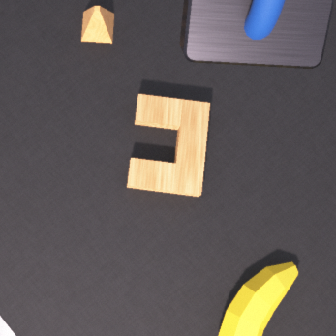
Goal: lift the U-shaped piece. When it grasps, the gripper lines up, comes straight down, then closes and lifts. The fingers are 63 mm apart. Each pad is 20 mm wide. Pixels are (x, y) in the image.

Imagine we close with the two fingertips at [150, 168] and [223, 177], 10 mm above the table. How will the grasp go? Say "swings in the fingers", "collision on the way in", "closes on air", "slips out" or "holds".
collision on the way in
